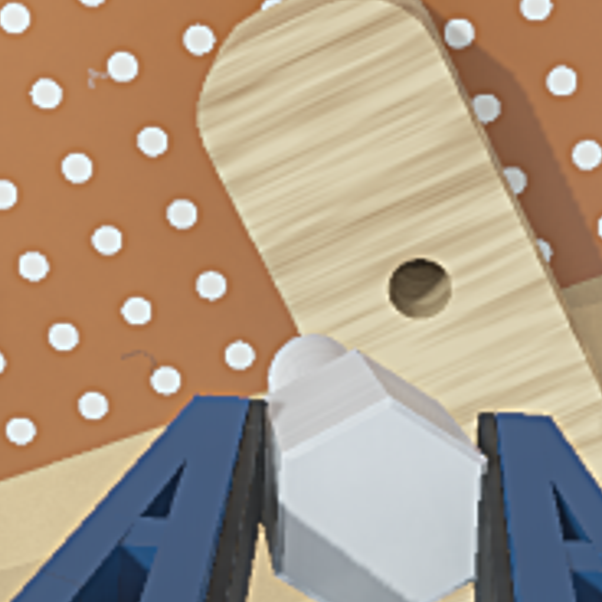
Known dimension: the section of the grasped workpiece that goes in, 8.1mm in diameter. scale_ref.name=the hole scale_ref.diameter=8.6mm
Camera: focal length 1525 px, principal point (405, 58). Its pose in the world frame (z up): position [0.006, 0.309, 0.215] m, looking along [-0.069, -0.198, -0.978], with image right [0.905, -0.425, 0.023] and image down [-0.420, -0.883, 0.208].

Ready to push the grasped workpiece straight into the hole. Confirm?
No. Tilt the grasped workpiece's rear end 8.0 degrees to the left and 12.2 degrees further from the camera, pivoting on its tip. Shift the grasped workpiece 11.9 mm to the right and 14.4 mm further from the camera. Then push it straight in.
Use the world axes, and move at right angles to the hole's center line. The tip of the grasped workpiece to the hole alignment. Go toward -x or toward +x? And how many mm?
+x, 4.7 mm
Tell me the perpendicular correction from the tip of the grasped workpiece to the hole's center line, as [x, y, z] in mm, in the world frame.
[4.7, -18.0, 0.0]
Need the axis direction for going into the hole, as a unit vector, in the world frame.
[0.00, 0.00, -1.00]
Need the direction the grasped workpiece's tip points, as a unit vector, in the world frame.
[-0.21, -0.13, -0.97]
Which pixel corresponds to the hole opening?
(419, 289)
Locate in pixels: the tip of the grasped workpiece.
(312, 376)
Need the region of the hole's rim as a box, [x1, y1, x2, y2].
[387, 258, 452, 319]
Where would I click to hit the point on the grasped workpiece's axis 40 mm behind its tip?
(372, 497)
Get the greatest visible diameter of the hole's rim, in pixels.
64 px
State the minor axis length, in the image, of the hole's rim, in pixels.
60 px
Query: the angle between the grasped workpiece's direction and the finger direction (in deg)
17.6 degrees
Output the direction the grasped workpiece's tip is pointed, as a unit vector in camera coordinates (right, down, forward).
[-0.16, 0.00, 0.99]
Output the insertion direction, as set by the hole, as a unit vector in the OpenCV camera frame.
[-0.02, -0.21, 0.98]
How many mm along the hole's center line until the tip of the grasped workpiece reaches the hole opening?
60.7 mm
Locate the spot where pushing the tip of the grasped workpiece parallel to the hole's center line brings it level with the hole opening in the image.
(329, 186)
